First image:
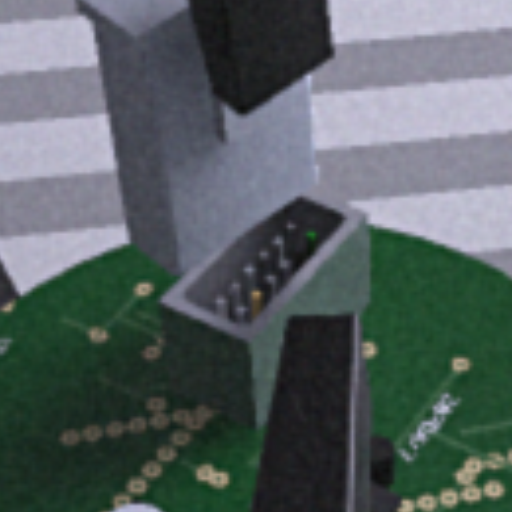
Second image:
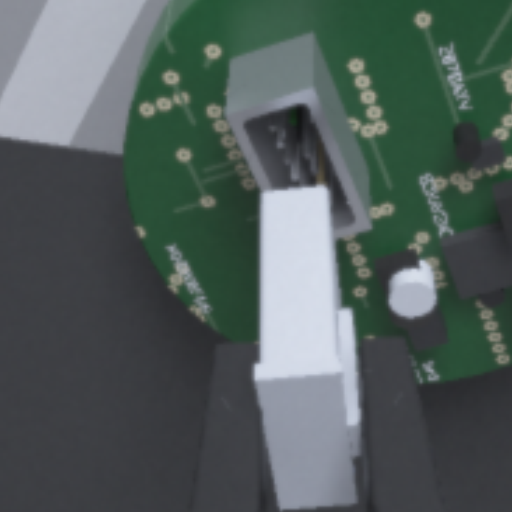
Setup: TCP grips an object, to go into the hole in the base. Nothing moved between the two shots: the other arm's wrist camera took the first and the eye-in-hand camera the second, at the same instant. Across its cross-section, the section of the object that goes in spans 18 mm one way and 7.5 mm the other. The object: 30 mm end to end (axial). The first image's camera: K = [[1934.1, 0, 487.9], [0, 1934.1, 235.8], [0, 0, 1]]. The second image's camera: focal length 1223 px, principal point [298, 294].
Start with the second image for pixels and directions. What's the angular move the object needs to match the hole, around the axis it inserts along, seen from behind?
14 degrees counterclockwise
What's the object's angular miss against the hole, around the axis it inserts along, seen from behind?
14 degrees clockwise
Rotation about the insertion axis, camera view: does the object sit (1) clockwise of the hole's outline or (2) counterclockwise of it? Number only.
1
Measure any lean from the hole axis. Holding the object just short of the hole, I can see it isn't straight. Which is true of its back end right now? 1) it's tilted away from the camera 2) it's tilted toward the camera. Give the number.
1
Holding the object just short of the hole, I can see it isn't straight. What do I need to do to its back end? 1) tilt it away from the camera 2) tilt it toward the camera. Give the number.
2
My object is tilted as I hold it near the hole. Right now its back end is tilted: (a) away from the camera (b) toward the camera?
a
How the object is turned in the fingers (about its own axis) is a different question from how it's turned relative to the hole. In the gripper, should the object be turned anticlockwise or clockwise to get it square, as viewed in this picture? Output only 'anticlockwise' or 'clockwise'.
clockwise
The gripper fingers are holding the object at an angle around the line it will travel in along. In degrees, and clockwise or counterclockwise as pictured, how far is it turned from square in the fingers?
4 degrees, counterclockwise
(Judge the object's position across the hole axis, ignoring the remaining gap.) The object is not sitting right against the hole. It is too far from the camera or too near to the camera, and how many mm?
Too far from the camera, by 4.4 mm.
